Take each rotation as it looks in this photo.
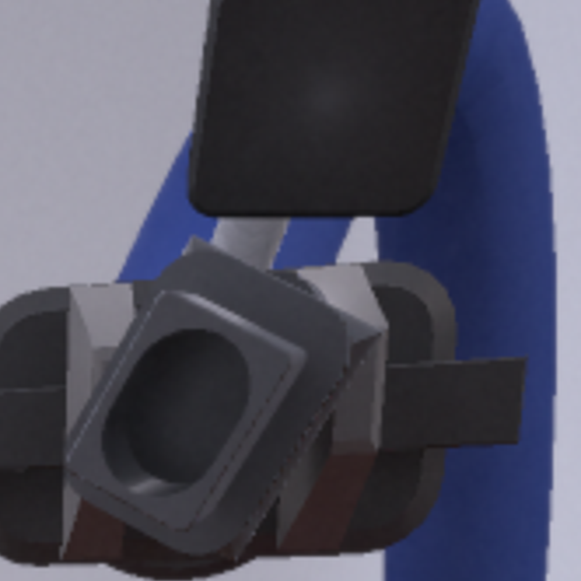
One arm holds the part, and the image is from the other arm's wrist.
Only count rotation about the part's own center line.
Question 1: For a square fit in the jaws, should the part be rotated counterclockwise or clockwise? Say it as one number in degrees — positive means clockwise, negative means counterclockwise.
-29
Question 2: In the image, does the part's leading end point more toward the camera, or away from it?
toward
